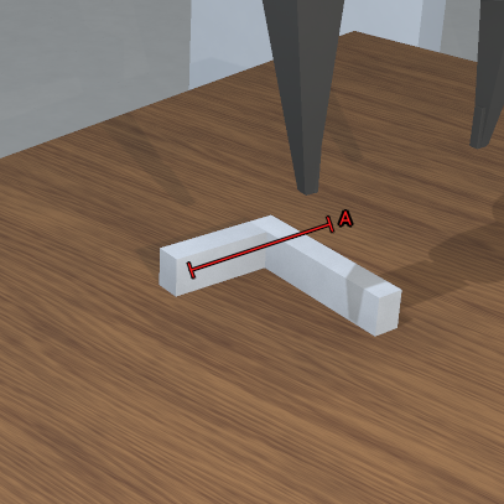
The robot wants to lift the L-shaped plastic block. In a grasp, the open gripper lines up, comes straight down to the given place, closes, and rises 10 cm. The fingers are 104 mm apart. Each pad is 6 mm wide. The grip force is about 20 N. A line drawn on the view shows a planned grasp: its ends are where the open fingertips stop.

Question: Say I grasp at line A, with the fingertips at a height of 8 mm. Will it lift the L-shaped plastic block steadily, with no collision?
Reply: No.
